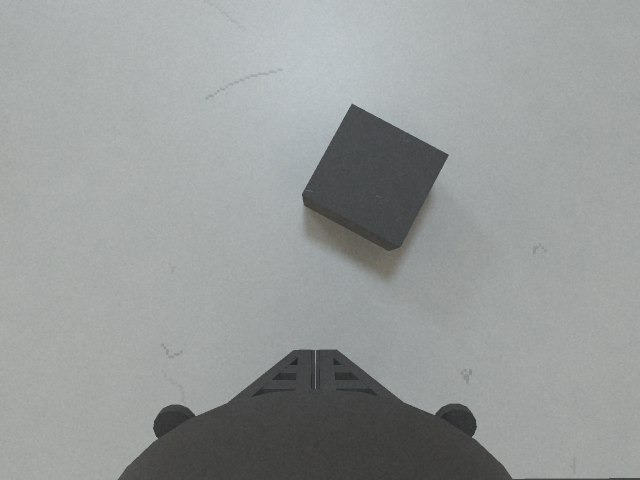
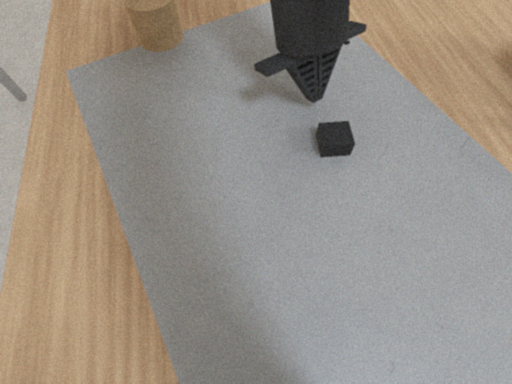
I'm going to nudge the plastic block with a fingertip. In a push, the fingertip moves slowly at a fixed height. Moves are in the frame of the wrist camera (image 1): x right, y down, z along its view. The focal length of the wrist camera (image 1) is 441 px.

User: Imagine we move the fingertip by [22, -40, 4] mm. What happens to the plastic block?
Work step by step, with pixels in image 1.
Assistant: The push goes from [315, 369] to [403, 205].
In image 1, it goes mostly up.
The center of mass is at [371, 181].
The push's line passes right of the center of mass.
Pushing up, right of the center of mass, turns it counterclockwise.
Answer: It slides, and turns counterclockwise by about 40° (seen from above).

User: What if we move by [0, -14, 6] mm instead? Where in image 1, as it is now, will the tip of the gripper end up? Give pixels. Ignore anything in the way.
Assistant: [315, 308]

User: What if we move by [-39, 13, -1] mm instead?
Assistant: [155, 426]
